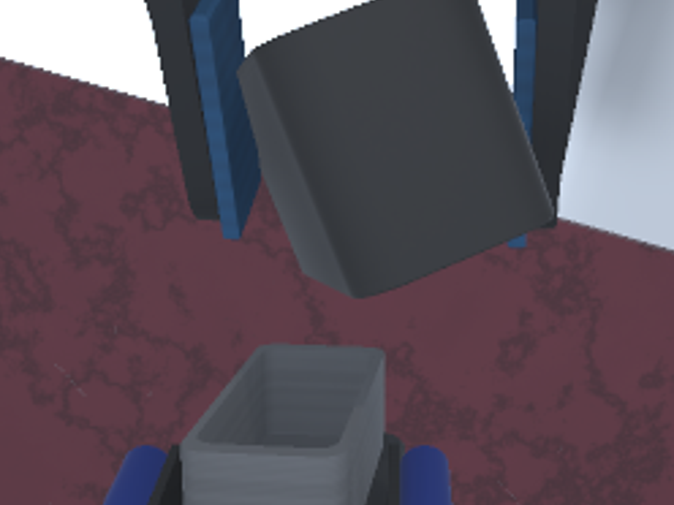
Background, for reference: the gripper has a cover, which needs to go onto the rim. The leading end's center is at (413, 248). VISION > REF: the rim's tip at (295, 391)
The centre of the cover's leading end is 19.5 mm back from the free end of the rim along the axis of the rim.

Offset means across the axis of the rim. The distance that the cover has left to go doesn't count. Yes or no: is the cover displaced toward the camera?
No

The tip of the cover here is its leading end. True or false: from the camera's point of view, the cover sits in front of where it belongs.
False

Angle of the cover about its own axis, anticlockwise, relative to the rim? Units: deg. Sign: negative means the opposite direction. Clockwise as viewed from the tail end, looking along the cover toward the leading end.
20

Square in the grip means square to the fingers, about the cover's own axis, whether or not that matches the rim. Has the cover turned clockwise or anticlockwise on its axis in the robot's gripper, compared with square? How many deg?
19 deg anticlockwise

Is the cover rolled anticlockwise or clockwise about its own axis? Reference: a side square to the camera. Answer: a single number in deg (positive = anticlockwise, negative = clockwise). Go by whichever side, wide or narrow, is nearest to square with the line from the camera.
11

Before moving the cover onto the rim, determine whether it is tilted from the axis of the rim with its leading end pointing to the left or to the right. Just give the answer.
right

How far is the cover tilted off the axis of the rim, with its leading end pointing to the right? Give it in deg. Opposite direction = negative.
22

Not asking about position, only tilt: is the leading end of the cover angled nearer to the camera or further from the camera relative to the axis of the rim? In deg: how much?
4 deg nearer
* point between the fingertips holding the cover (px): (378, 213)
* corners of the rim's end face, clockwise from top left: (260, 343), (386, 347), (343, 458), (174, 450)
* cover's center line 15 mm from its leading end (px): (372, 143)
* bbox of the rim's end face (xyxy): [174, 343, 386, 458]
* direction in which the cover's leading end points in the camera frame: [0.36, 0.91, 0.20]
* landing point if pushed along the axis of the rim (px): (411, 384)
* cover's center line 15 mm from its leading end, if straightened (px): (414, 136)
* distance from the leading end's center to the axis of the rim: 16.3 mm
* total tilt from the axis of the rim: 22 deg
